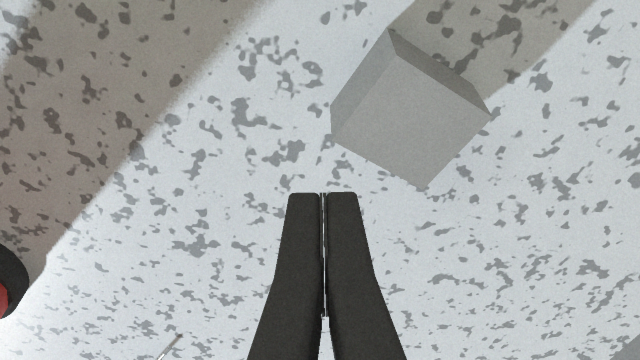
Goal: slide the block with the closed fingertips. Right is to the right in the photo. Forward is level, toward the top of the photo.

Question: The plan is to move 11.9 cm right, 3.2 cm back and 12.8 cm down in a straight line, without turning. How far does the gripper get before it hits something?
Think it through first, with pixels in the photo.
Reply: Path of the gripper's tip: [323, 223] to [542, 105]
Height above the table: 15.8 cm to 3.0 cm
Nothing is in the way.
Answer: All the way
